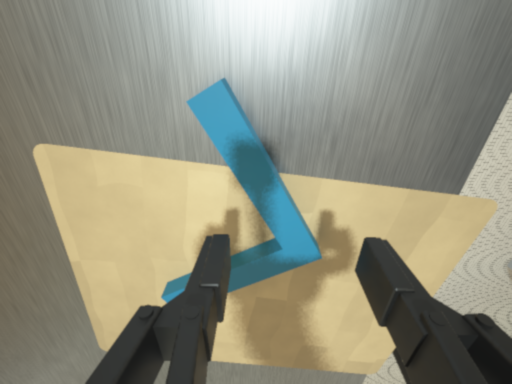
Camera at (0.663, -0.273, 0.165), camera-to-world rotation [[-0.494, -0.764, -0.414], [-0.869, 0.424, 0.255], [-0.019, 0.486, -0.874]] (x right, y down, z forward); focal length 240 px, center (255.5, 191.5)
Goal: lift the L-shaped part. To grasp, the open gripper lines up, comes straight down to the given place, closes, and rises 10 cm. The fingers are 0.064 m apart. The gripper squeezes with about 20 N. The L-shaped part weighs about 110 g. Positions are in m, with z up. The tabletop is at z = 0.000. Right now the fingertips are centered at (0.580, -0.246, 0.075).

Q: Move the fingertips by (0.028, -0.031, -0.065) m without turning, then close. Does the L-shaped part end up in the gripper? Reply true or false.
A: false

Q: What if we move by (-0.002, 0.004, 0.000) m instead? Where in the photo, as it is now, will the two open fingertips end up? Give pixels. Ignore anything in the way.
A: (226, 256) and (352, 259)

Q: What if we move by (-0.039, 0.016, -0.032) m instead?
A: (246, 264) and (337, 266)

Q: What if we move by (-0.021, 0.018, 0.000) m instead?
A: (224, 288) and (339, 291)

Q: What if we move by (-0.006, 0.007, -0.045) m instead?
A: (233, 214) and (327, 216)
